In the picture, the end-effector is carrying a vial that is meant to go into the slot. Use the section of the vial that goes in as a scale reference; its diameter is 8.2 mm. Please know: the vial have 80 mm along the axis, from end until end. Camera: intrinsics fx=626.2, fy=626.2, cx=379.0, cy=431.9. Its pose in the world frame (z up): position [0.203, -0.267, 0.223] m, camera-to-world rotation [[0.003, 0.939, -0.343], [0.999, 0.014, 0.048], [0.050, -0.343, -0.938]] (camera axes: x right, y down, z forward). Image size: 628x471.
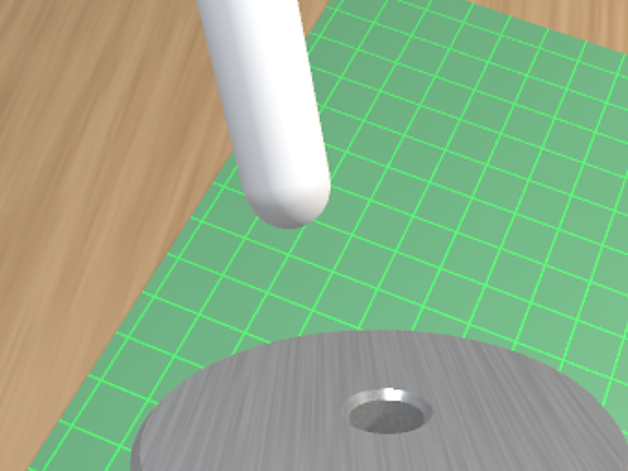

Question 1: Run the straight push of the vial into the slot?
Not yet. Tilt the vial's back end 9.5 deg right and 4.8 deg to the near side, pivoting on its tip. Shift the vial 9 mm right and 1 mm to the far side. Then guide it straight in.
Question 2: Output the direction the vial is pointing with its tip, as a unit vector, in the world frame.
[0.68, 0.20, -0.71]
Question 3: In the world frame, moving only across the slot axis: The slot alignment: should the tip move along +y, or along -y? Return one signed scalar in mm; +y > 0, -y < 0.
9
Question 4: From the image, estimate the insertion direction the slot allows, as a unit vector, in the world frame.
[0.63, 0.03, -0.78]
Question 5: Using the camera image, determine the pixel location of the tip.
(296, 227)
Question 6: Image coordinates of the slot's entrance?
(386, 410)
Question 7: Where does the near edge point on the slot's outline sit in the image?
(389, 429)
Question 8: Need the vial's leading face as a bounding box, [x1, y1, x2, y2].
[277, 223, 315, 232]
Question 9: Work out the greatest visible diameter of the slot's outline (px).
76 px
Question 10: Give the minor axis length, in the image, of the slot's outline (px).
37 px
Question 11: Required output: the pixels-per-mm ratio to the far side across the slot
4.2
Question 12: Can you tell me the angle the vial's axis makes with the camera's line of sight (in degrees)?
82.8 deg
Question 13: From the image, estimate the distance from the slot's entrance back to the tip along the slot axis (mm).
21 mm
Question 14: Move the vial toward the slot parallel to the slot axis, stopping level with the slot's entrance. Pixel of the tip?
(307, 416)
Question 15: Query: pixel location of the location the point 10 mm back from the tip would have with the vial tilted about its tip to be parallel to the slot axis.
(289, 111)
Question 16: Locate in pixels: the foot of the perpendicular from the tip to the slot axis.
(389, 224)
